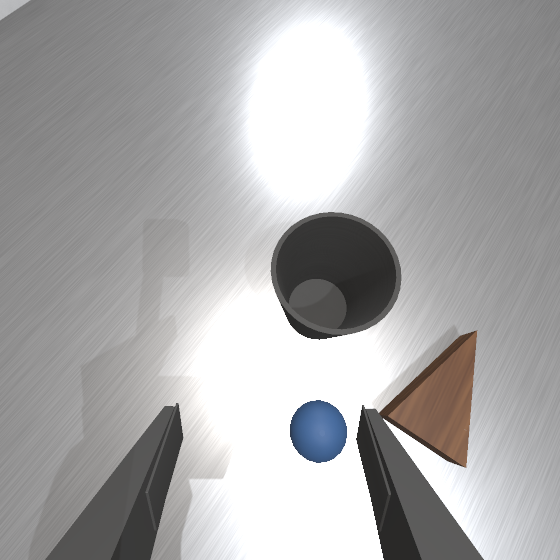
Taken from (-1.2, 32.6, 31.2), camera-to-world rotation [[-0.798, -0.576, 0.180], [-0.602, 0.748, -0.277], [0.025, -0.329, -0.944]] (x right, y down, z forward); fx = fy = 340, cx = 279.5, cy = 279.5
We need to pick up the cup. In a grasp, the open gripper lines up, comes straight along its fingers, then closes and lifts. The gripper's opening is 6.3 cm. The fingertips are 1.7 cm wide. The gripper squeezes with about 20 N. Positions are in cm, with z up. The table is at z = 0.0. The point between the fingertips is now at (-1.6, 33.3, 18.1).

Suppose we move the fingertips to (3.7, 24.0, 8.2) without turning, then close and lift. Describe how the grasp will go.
It's held firmly, and lifts cleanly.

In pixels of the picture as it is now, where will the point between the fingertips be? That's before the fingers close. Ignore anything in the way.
(290, 256)

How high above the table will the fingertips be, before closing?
8.2 cm

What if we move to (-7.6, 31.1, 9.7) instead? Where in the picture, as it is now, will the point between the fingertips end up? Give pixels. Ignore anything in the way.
(375, 447)

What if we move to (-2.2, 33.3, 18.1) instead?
(282, 431)

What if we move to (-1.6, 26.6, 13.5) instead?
(346, 308)

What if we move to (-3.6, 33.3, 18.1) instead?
(315, 458)
